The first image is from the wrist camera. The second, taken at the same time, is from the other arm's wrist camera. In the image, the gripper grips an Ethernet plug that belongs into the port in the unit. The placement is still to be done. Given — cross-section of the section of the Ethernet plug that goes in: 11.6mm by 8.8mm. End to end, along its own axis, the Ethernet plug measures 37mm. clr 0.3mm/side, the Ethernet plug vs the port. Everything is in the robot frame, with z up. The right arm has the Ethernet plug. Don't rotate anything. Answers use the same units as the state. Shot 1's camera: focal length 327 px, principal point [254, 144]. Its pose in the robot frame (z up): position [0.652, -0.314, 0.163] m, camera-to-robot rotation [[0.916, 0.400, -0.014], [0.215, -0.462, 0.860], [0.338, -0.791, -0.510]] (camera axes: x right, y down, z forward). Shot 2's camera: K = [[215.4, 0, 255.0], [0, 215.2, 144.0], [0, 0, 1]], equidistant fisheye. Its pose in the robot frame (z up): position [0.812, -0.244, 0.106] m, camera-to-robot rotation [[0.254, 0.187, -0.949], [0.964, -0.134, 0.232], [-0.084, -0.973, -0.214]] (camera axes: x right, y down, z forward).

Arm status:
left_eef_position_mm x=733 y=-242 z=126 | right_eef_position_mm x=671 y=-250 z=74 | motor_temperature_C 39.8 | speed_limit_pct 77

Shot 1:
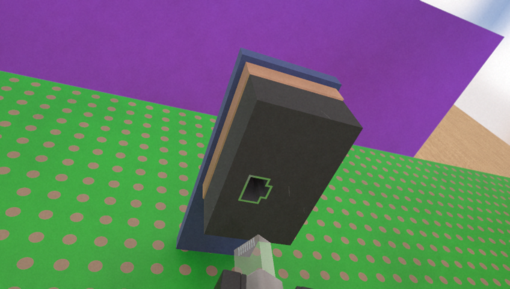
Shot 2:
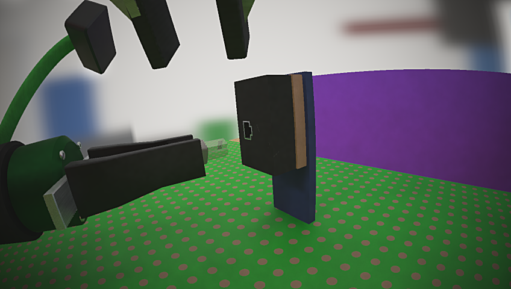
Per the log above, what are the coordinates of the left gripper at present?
x=733 y=-242 z=126
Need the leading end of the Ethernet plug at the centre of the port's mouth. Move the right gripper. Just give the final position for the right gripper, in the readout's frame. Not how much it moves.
x=664 y=-231 z=83
